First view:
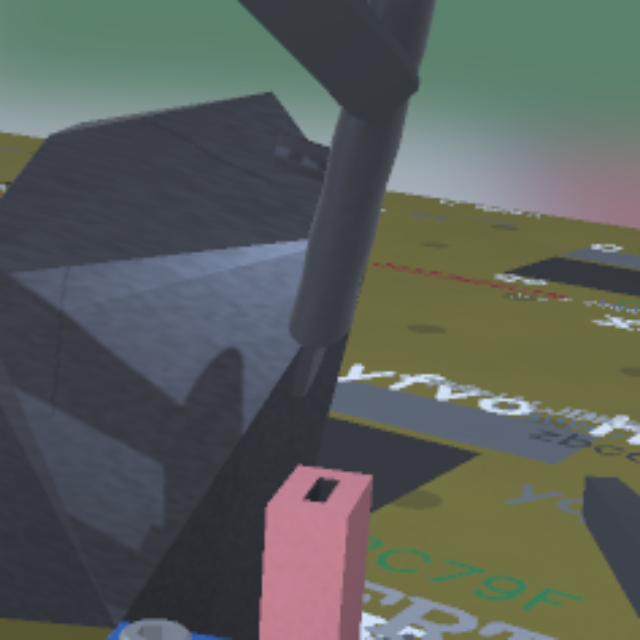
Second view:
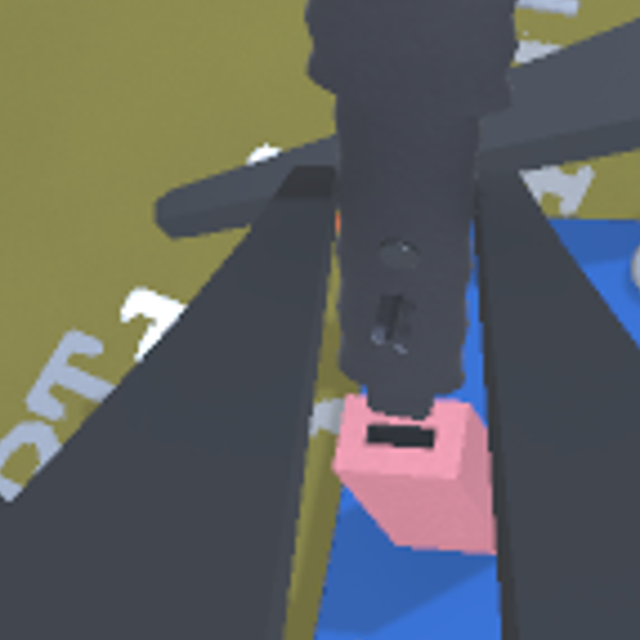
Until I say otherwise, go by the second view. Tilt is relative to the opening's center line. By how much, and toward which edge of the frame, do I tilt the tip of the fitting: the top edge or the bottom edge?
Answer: 10° toward the top edge
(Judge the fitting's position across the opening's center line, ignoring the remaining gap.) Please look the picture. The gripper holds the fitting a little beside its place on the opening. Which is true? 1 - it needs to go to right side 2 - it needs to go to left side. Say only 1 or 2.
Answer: 2
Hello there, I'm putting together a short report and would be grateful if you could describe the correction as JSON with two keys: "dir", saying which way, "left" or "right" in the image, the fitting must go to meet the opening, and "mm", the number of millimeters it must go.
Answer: {"dir": "left", "mm": 3}
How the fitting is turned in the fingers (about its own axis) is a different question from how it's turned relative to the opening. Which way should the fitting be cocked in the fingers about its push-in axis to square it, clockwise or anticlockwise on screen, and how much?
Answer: anticlockwise, 10°
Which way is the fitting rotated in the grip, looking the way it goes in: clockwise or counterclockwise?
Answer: clockwise
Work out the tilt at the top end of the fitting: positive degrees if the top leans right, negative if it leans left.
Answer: +15°
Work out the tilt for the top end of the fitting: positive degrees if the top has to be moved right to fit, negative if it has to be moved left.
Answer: -15°
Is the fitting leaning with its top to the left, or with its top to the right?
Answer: Top to the right
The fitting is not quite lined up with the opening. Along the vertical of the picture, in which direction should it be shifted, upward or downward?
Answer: Upward
